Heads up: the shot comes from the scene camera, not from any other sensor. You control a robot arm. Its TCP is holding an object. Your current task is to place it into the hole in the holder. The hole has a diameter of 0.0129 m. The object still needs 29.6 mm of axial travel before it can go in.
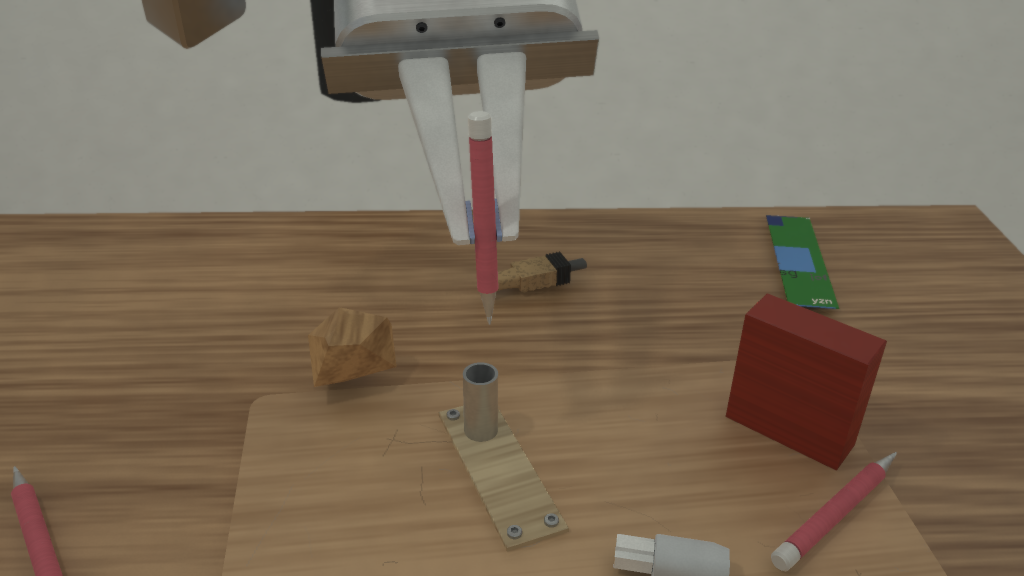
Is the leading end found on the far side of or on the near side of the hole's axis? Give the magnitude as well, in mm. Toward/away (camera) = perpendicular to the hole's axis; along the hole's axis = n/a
near side, 3.5 mm

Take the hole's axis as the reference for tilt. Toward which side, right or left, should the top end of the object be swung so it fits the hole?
right

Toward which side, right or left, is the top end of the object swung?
left

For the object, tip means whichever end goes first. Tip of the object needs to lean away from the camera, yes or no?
Yes

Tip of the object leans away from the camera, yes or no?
No

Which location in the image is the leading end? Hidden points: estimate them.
x=489, y=324

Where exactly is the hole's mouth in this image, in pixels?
x=480, y=373

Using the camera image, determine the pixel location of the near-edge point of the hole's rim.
x=480, y=383

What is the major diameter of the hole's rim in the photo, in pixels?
29 px

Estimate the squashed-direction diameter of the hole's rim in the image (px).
19 px

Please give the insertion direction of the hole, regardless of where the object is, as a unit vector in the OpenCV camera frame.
[-0.01, 0.83, 0.56]

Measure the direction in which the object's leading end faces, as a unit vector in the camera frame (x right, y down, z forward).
[0.03, 0.87, 0.50]

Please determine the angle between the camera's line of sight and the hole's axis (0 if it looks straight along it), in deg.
50 deg

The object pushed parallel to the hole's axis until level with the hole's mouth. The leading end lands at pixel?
x=489, y=378

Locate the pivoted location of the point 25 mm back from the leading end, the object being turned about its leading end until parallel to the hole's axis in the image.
x=489, y=274
